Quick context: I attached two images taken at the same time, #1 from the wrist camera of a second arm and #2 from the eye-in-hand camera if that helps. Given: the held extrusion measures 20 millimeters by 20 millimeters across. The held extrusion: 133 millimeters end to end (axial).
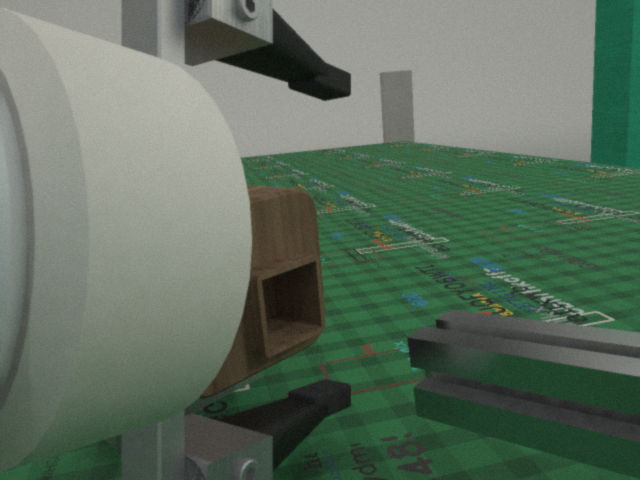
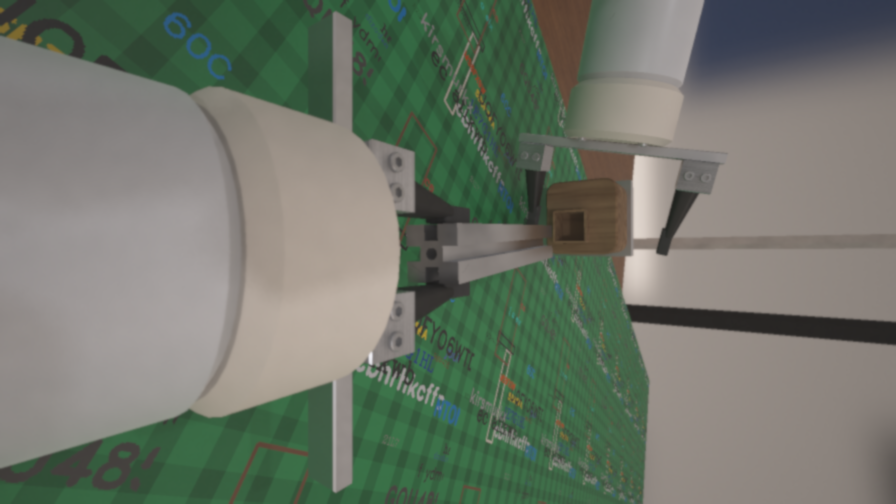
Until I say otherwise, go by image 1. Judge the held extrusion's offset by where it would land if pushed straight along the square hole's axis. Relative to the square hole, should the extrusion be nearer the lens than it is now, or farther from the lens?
Nearer
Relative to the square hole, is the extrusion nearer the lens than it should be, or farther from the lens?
Farther
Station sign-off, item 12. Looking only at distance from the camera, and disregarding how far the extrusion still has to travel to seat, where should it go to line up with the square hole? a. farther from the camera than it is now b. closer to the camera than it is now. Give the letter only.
b
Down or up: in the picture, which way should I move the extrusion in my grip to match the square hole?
up
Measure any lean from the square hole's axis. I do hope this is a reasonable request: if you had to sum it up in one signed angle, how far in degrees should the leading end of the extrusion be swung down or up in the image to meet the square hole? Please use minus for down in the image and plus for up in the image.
+5°
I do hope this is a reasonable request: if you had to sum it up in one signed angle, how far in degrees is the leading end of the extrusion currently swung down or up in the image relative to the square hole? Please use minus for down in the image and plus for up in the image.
-5°
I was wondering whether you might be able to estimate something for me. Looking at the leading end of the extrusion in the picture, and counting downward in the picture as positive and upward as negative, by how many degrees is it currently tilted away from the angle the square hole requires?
+5°
